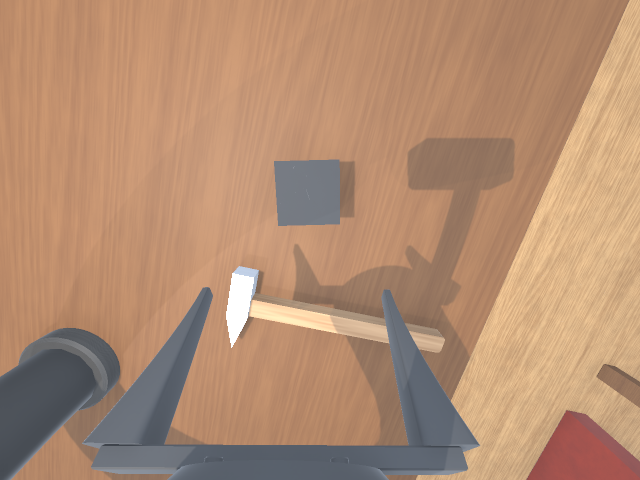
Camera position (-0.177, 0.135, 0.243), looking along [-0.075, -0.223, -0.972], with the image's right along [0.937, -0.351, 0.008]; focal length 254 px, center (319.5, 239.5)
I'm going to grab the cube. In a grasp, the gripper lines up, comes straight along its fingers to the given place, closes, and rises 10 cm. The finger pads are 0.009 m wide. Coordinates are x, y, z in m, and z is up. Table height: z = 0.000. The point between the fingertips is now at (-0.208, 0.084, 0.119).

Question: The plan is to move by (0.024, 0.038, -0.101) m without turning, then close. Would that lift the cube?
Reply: Yes

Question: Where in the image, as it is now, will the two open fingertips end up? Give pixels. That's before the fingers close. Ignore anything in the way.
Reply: (264, 194) and (367, 195)

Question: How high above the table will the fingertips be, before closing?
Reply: 0.018 m

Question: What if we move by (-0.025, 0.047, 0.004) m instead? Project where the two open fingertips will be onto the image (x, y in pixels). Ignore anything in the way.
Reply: (115, 227) and (305, 229)

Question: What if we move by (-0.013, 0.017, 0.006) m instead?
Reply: (166, 275) and (349, 277)

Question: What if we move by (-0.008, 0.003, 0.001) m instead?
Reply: (193, 291) and (366, 293)

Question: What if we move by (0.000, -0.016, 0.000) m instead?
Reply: (224, 317) and (391, 318)
